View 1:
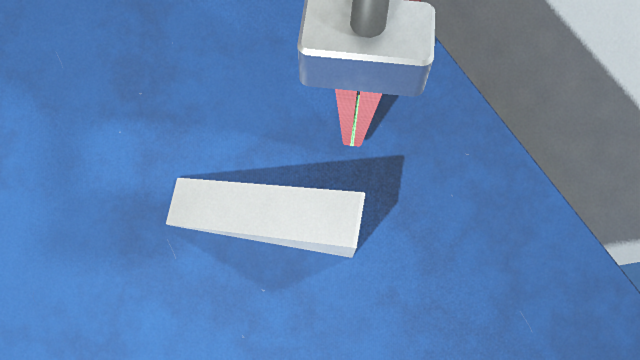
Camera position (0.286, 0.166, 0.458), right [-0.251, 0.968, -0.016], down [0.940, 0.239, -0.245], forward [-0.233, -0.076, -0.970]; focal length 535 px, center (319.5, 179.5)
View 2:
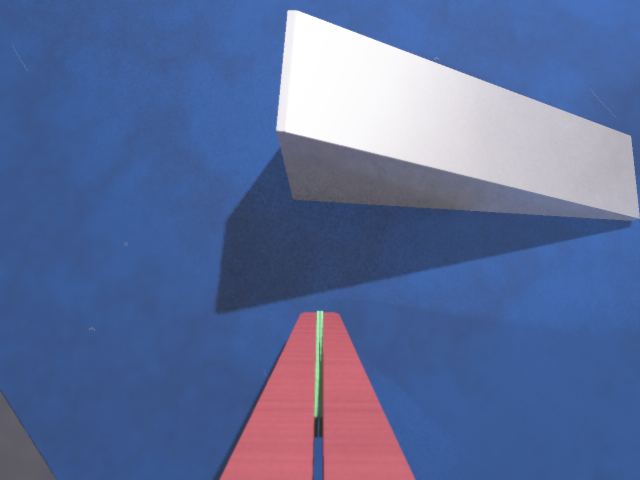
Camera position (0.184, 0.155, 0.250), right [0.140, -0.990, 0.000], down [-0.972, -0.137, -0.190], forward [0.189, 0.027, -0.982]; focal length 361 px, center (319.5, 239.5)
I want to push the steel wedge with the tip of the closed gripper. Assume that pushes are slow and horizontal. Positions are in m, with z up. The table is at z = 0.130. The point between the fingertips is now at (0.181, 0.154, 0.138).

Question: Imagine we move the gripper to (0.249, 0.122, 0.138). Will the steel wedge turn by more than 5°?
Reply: No.

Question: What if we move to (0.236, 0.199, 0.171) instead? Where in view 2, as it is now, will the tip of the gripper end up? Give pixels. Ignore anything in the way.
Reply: (169, 69)

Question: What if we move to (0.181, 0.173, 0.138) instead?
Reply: (257, 310)

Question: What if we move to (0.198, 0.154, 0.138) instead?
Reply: (327, 263)
